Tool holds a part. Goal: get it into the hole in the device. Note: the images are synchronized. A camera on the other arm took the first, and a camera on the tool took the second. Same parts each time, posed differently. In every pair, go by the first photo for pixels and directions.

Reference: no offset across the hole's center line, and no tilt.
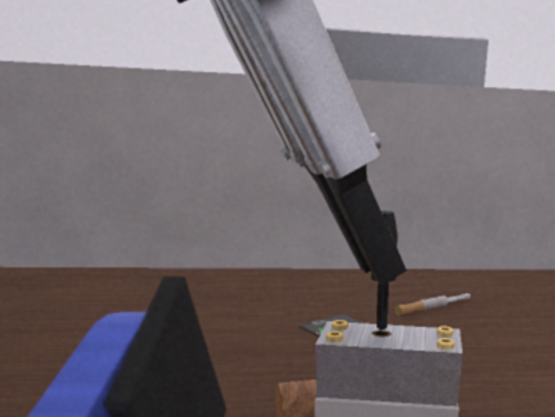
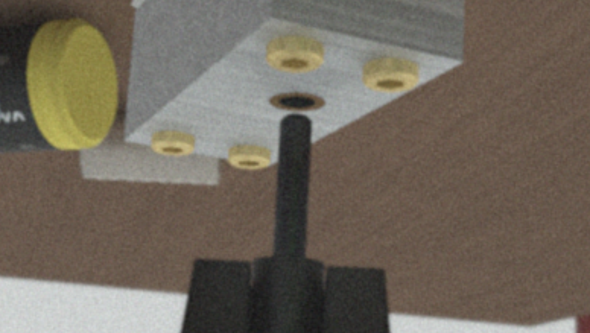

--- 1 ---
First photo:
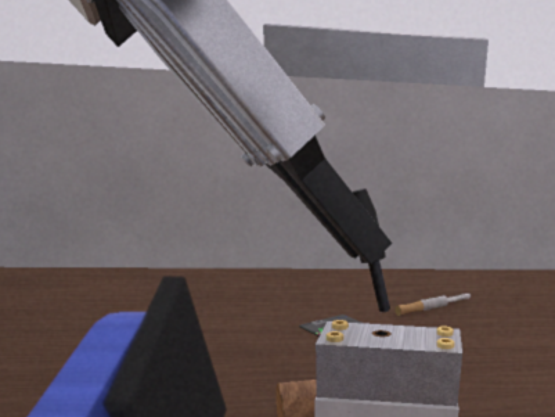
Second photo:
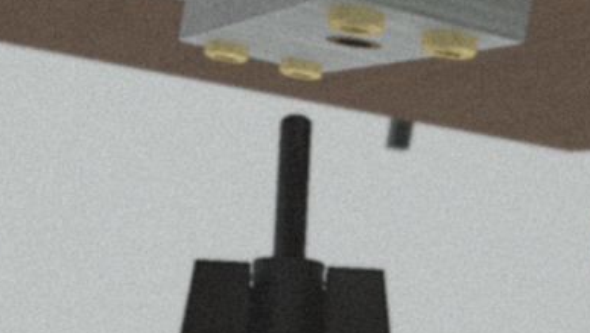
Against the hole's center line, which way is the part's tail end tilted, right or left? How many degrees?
Left, 14°
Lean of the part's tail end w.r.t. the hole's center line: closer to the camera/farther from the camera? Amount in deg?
Farther, 2°
